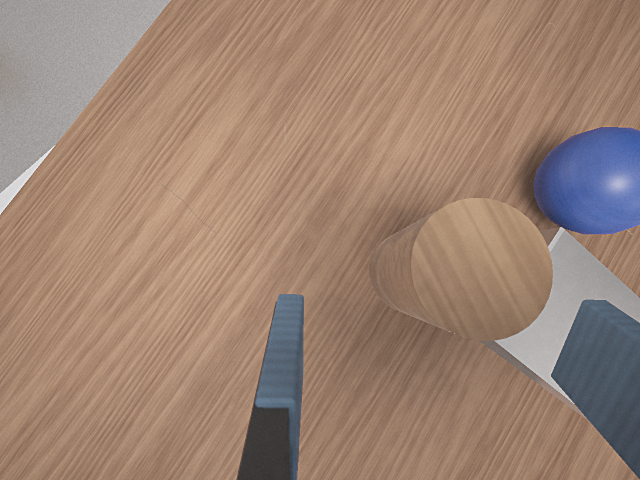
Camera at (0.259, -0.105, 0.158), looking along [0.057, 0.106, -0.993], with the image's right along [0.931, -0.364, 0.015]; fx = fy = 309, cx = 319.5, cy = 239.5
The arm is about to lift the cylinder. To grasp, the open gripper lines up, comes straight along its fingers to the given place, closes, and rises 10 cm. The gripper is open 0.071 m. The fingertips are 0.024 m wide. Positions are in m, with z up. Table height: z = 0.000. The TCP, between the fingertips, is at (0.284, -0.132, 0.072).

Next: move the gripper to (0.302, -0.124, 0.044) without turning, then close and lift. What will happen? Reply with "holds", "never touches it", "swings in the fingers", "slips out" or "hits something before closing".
holds

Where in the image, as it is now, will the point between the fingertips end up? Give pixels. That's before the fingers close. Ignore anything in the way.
(441, 282)

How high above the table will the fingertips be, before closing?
0.044 m
